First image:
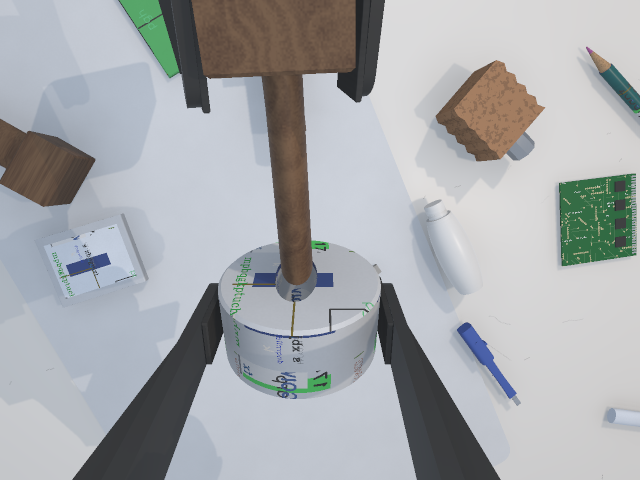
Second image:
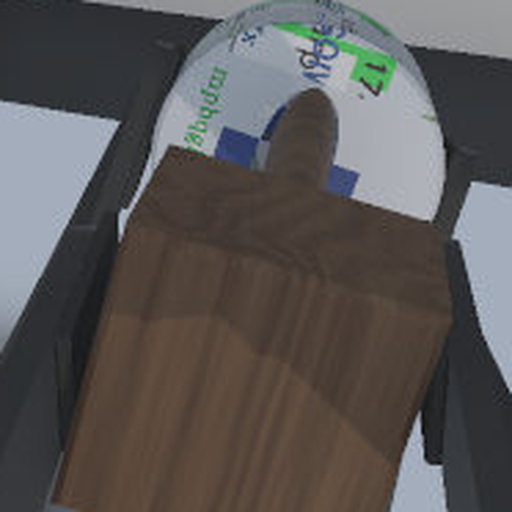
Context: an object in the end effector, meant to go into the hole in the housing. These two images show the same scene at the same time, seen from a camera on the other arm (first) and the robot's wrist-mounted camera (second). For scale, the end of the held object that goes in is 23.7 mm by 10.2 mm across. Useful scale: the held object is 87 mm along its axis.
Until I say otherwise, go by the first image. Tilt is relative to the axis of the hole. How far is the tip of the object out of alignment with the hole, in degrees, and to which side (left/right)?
2.1 degrees, right
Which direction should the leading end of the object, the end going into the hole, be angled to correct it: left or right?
left
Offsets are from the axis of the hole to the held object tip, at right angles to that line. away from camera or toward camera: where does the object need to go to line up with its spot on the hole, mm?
toward camera, 2.7 mm
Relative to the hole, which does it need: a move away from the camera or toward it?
toward
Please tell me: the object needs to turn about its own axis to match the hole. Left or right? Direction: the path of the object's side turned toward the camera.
Left
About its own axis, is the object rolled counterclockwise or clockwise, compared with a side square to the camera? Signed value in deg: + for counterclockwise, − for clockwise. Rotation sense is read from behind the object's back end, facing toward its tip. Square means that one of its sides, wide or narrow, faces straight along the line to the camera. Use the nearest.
-1.8
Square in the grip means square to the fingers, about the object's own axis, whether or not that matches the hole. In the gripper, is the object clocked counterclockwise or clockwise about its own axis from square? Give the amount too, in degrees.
Clockwise, 15.1 deg
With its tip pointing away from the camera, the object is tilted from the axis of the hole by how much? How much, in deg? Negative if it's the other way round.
0.6
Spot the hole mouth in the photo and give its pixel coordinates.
[296, 276]
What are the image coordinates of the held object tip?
[296, 263]
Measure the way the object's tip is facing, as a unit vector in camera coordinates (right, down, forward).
[0.04, 0.86, 0.50]
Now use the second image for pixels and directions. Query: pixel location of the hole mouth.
[293, 160]
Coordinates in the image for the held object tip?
[298, 152]
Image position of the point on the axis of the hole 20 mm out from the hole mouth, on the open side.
[289, 200]
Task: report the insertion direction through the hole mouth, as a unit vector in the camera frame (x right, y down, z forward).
[0.03, -0.26, 0.96]
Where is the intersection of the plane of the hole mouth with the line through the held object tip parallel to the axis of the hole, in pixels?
[298, 146]
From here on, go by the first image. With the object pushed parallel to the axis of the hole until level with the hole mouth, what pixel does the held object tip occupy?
[297, 271]
